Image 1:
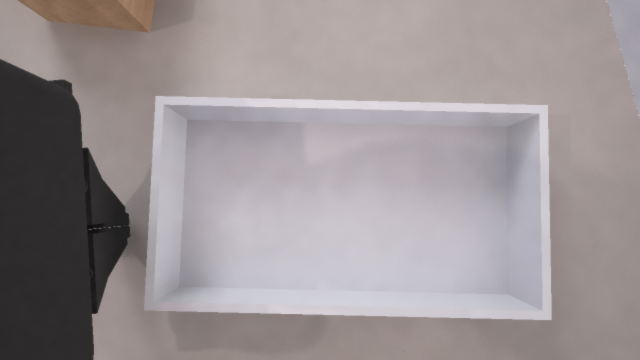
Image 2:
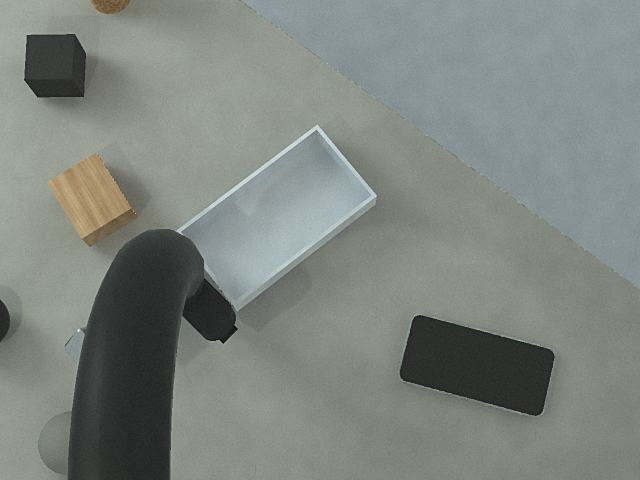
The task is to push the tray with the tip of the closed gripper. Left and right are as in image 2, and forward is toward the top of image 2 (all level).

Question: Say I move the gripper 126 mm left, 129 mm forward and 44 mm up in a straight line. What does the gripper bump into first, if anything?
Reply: The block
